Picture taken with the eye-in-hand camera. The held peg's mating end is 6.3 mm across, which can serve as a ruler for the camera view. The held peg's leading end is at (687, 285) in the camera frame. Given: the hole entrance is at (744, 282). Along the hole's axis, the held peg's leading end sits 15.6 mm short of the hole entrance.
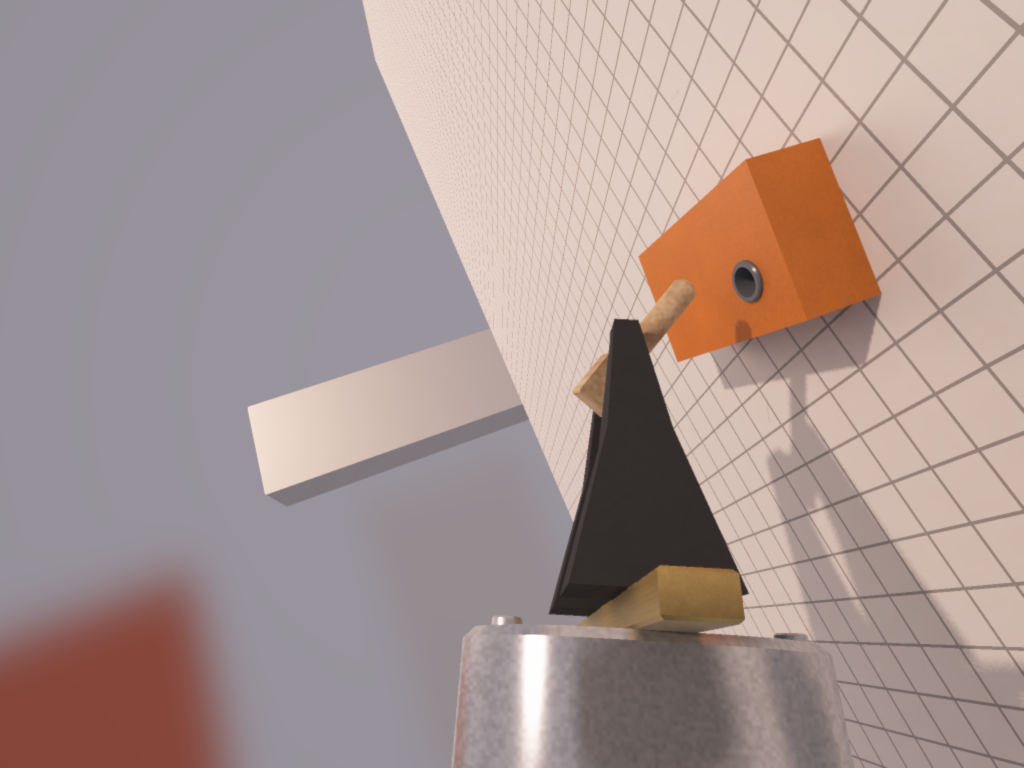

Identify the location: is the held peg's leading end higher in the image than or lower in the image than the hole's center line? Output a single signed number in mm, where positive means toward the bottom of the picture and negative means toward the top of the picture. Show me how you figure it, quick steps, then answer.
Tip at (687, 285), hole at (744, 282)
Gap along the axis ≈ 15.6 mm
Pushed straight in, it lands at (744, 266)
Its miss has a component of 15.2 px toward the top of the picture
Scale that way ≈ 4.09 px/mm
Offset = 15.2 / 4.09 = 3.7 mm
Final answer: -3.7

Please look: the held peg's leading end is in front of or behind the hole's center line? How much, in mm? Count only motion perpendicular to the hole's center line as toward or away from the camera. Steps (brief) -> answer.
Tip at (687, 285), hole at (744, 282)
Gap along the axis ≈ 15.6 mm
Pushed straight in, it lands at (744, 266)
Its miss has a component of 4.0 px toward the viewer
Scale that way ≈ 2.6 px/mm
Offset = 4.0 / 2.6 = 1.5 mm
Final answer: in front, 1.5 mm

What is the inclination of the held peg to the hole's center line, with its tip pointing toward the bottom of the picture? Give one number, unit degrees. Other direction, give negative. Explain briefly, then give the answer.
Tip at (687, 285)
30 mm back along its center line: (609, 381)
If it were straight, that would be at (573, 323)
The difference has a component of 67.1 px toward the bottom of the picture
At about 4.32 px/mm, that's 67.1 / 4.32 = 15.5 mm
Its back end leans asin(15.5 / 30) = 31° that way, so its tip points toward the top of the picture
Final answer: -31
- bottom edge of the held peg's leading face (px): (693, 290)
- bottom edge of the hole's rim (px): (749, 297)
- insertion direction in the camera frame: [0.93, -0.32, 0.17]
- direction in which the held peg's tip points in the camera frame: [0.64, -0.77, 0.09]
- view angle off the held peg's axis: 66°
